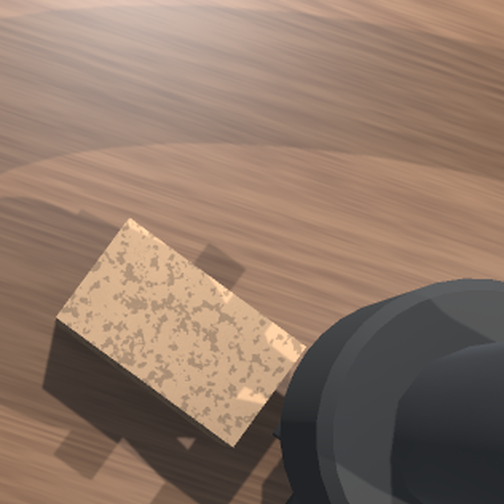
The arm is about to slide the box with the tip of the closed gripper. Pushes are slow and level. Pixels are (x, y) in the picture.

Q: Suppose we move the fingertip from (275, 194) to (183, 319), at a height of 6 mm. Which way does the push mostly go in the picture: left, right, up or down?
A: down

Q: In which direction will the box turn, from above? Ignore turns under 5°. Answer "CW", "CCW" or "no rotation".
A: no rotation
